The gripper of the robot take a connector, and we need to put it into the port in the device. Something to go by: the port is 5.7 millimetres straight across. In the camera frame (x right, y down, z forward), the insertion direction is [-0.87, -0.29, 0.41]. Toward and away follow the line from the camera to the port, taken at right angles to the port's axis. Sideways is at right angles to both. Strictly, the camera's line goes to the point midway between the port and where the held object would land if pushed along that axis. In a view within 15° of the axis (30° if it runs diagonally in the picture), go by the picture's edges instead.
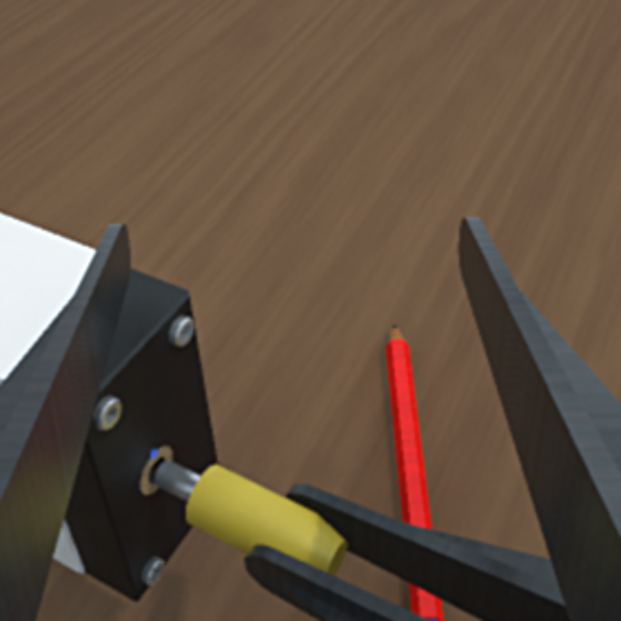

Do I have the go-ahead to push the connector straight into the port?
Yes. It's lined up and straight, so slide it straight in.
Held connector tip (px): (159,471)
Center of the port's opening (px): (156,470)
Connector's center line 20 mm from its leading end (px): (242,514)
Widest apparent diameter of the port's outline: 30 px
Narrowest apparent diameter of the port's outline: 13 px
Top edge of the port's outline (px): (163,457)
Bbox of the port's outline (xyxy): [147, 456, 165, 483]
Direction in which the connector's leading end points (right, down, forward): [-0.86, -0.30, 0.41]
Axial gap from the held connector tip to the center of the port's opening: 1 mm
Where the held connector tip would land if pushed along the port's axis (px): (156,470)
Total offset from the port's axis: 0 mm
